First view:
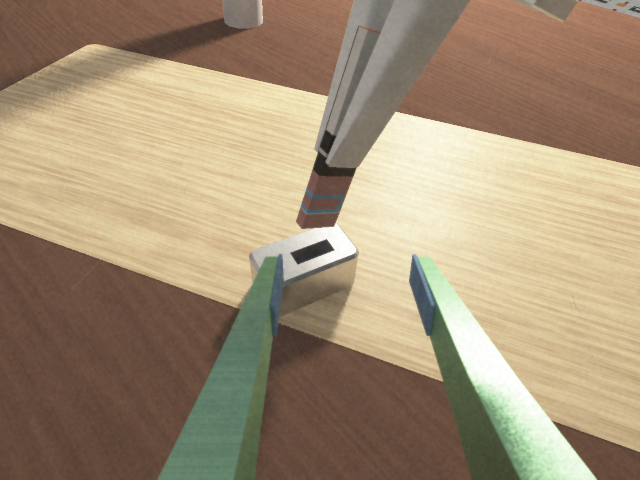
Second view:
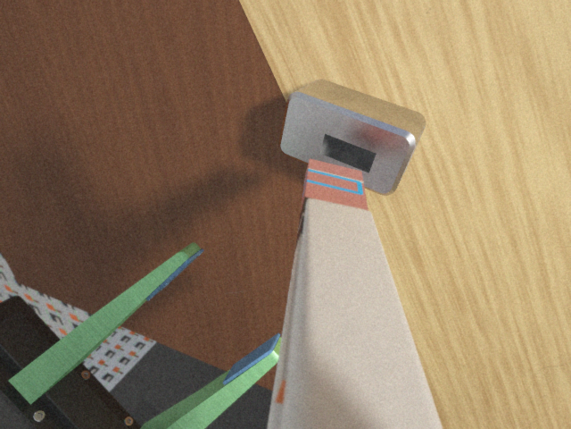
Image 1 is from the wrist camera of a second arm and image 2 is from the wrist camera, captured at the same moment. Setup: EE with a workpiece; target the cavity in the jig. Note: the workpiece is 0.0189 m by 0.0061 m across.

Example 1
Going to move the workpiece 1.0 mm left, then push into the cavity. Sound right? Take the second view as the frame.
Not yet. Swing the workpiece's rear end 20° left, pivoting on its tip. Then make that move, and slide it straight in.
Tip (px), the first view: (315, 224)
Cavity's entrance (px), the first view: (312, 251)
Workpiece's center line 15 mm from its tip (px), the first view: (324, 198)
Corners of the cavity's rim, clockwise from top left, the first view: (289, 252), (326, 238), (335, 250), (297, 264)
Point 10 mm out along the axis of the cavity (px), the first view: (313, 238)
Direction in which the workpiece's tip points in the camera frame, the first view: [-0.29, 0.80, 0.52]
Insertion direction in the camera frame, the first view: [-0.04, 0.68, 0.74]
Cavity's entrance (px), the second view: (346, 153)
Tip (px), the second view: (333, 172)
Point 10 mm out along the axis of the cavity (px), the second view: (338, 162)
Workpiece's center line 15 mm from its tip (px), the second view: (333, 191)
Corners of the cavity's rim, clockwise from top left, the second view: (324, 133), (376, 153), (369, 173), (319, 153)
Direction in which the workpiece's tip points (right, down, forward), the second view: [0.10, -0.52, 0.85]
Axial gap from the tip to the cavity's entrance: 18.8 mm
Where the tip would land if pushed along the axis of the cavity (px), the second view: (349, 153)
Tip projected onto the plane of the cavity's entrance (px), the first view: (313, 250)
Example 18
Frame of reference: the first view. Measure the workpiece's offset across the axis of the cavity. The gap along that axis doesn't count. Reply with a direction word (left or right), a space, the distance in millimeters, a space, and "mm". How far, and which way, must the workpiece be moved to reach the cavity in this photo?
left 0.7 mm
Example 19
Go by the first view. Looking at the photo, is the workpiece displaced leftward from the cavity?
No
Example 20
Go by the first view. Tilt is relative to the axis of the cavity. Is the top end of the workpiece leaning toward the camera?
No
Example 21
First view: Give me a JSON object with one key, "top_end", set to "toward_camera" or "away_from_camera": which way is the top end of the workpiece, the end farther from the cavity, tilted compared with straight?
{"top_end": "away_from_camera"}
